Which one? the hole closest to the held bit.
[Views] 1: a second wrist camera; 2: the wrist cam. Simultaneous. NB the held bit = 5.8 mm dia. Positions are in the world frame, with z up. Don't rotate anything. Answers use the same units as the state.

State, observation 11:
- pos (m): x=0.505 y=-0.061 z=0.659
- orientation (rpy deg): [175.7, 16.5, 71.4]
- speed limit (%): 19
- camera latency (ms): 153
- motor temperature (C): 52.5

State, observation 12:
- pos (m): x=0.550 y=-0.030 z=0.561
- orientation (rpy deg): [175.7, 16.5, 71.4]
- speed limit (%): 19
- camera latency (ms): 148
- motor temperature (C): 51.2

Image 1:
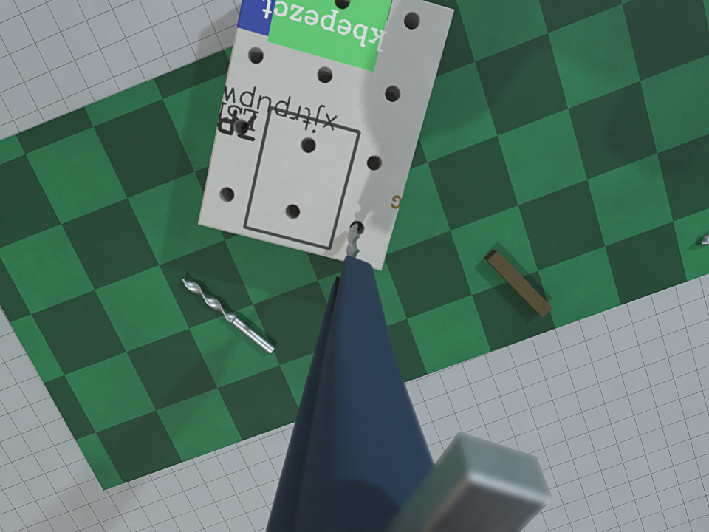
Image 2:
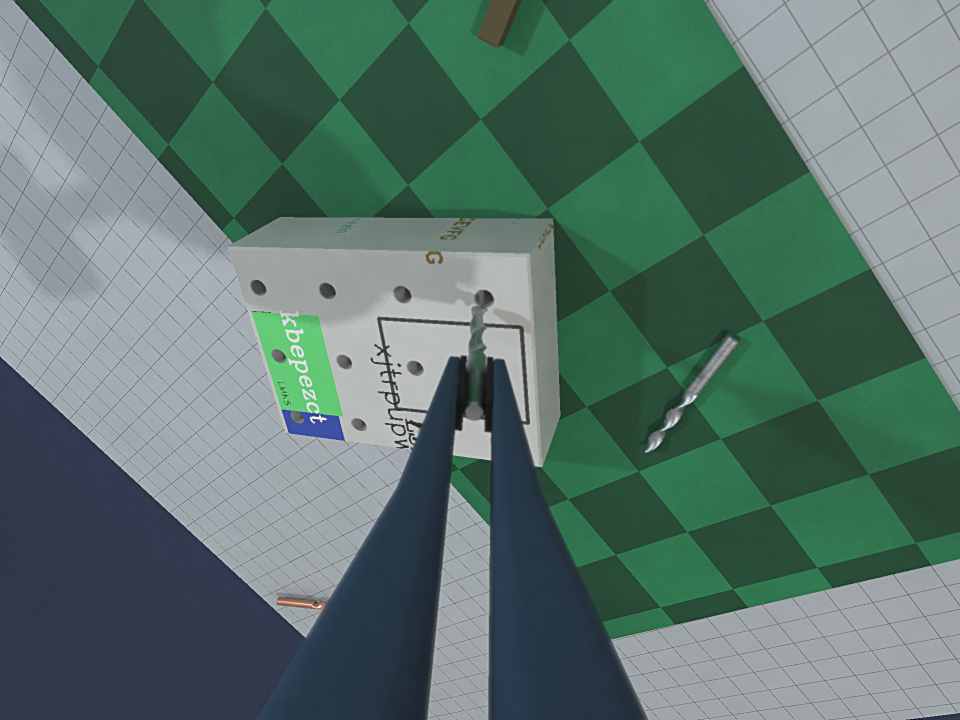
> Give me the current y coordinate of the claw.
-0.030
